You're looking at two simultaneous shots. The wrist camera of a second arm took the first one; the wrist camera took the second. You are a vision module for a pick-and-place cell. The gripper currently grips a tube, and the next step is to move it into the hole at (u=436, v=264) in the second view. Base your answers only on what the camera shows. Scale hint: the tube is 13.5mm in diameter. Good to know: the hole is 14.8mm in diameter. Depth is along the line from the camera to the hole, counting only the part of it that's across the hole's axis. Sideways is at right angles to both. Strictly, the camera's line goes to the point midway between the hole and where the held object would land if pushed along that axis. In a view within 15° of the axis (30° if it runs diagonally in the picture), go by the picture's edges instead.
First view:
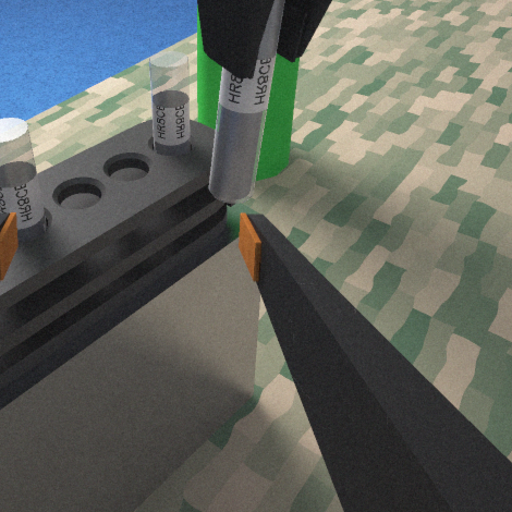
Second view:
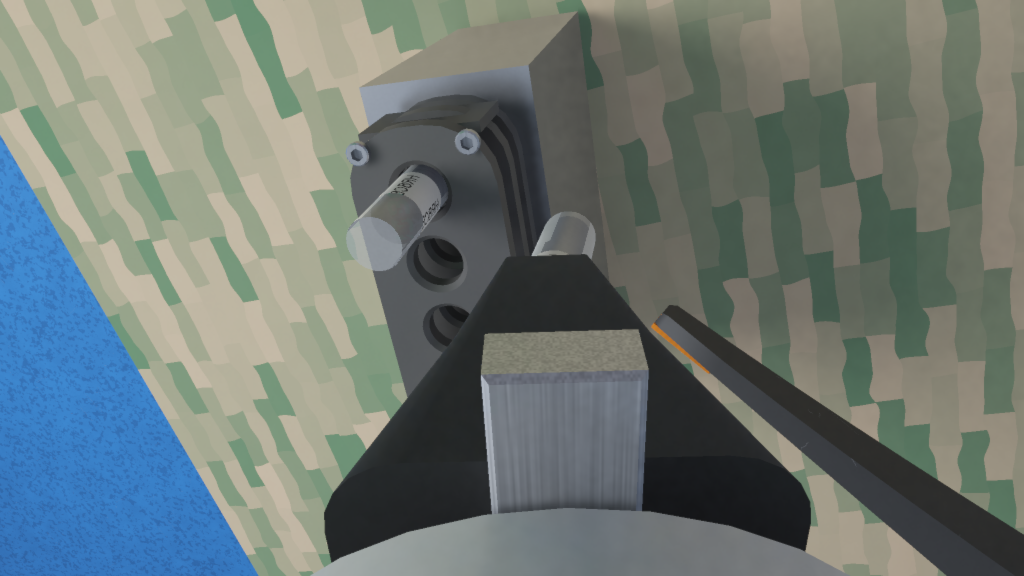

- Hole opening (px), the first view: (128, 166)
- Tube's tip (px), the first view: (230, 192)
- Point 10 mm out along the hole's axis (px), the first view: (126, 142)
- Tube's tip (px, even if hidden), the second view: (569, 235)
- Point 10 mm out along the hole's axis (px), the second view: (425, 280)
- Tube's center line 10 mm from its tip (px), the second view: (565, 248)
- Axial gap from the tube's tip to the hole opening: 5.3 mm
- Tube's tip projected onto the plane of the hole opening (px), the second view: (572, 227)
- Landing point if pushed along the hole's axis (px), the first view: (230, 205)
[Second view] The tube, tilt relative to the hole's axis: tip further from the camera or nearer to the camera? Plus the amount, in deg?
5.6° further
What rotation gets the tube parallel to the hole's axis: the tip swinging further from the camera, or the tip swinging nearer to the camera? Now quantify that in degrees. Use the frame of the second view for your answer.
5.6° nearer
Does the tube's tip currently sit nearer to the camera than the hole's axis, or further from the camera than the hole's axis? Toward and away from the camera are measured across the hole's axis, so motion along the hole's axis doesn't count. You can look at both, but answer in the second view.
Nearer
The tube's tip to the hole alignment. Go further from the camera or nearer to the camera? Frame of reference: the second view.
Further
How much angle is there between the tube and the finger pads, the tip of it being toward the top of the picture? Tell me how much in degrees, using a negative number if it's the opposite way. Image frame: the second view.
-5.5
